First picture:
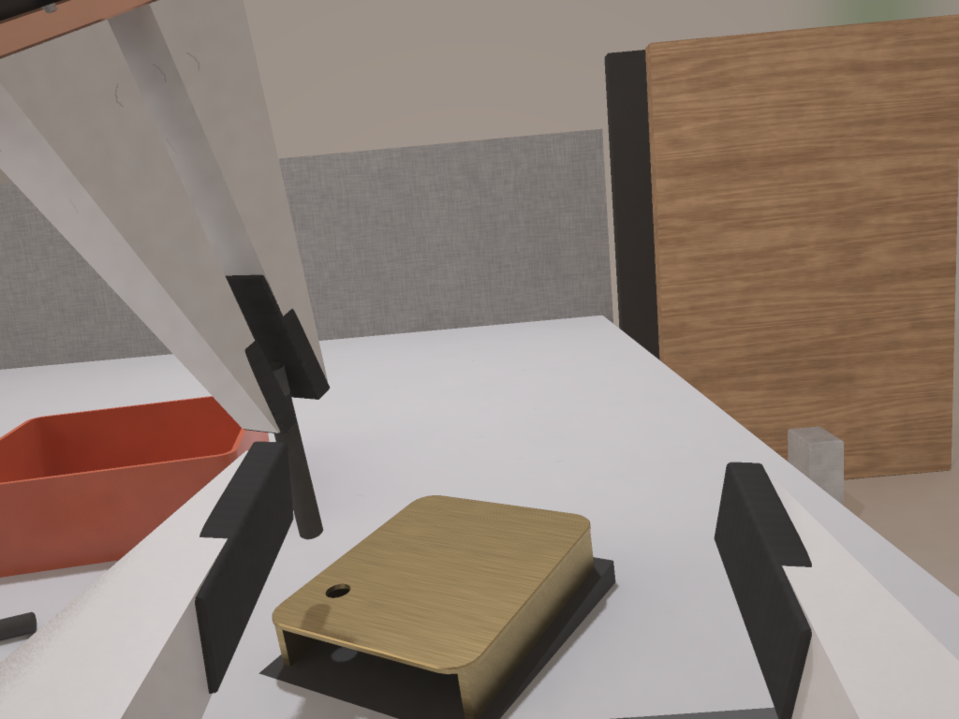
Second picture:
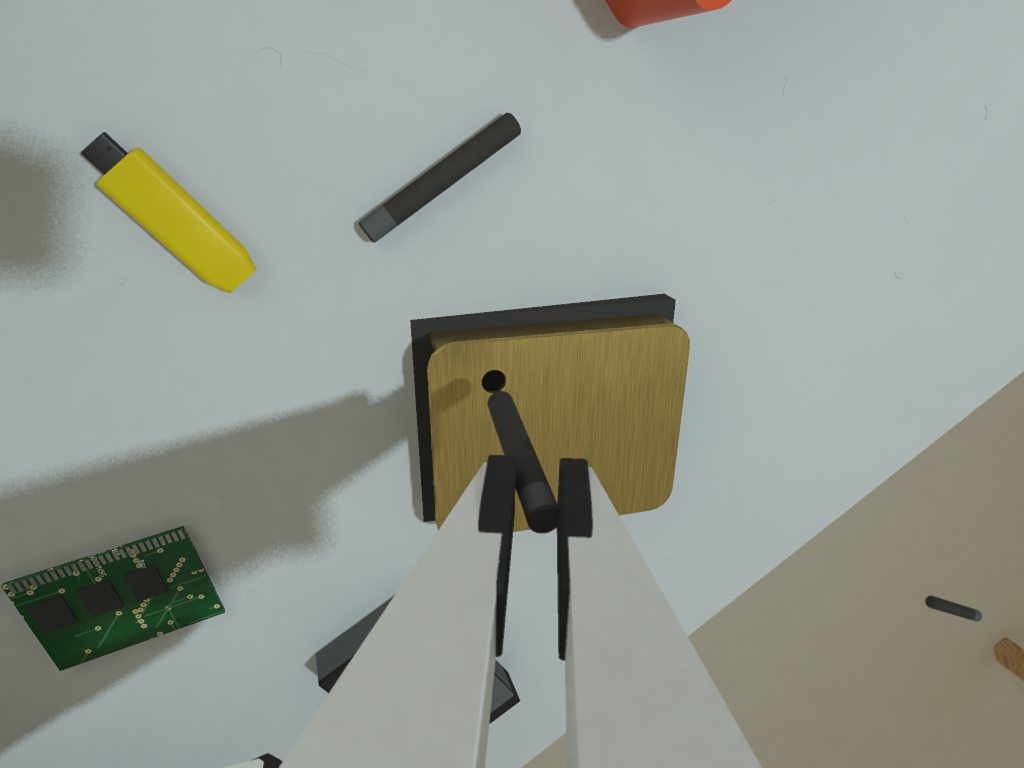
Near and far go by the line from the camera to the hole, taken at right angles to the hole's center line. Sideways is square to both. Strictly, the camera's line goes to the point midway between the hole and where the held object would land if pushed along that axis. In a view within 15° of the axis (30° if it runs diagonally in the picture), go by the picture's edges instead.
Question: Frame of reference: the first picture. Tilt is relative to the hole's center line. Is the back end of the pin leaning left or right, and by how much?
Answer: Left, 2°
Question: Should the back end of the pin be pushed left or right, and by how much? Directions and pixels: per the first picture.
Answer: Right, 2°
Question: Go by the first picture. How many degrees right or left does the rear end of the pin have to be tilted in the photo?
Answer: 2° right.
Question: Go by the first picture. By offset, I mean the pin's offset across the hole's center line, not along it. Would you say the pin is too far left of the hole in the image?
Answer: Yes
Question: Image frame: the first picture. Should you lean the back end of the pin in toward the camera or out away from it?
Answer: away
